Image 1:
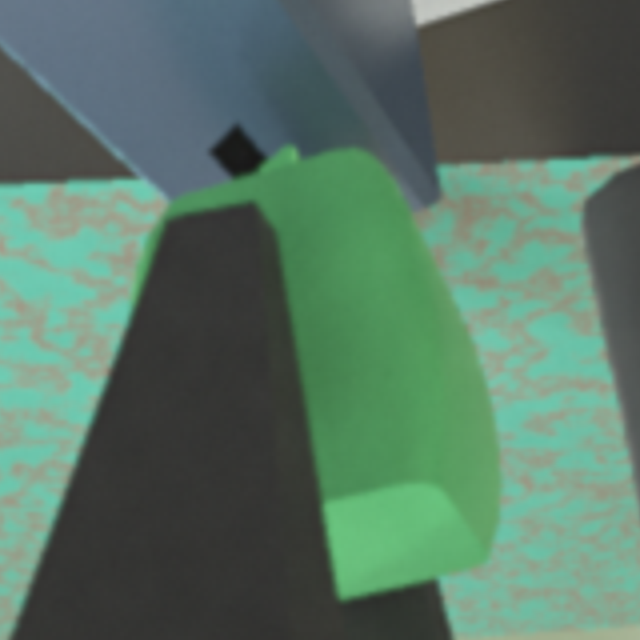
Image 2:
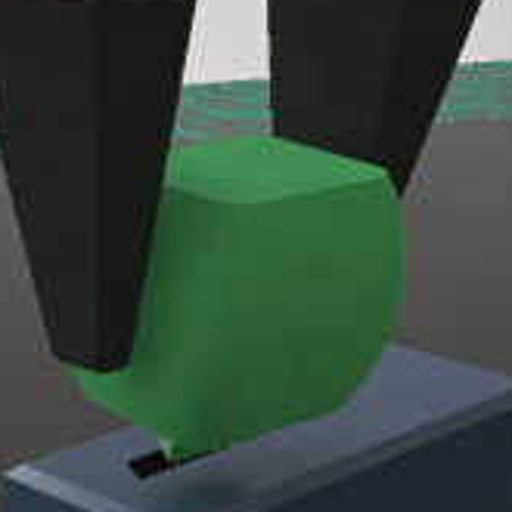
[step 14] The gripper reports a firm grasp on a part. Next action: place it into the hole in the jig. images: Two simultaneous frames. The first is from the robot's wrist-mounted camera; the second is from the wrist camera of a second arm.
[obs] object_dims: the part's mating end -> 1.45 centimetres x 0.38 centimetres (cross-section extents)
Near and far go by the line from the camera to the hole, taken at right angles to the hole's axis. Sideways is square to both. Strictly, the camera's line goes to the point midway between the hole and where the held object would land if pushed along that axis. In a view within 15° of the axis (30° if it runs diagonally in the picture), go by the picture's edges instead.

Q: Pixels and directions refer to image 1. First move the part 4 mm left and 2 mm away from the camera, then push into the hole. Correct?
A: No. Swing the part's tail end 4° left, pivoting on its leading end. Twist it 6° counterclockwise, as seen from its tail end. Then make that move, and guide it straight in.
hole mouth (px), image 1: (253, 172)
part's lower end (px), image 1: (295, 187)
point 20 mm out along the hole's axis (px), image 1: (262, 365)
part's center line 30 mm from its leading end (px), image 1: (342, 503)
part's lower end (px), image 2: (202, 444)
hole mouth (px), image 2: (168, 457)
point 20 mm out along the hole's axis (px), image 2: (184, 301)
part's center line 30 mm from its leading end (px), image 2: (243, 201)
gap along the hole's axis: 3 mm
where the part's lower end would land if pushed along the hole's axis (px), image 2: (199, 468)
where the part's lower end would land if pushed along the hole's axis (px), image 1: (293, 158)
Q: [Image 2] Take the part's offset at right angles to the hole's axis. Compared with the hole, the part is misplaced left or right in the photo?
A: Right
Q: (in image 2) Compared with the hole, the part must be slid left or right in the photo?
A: Left
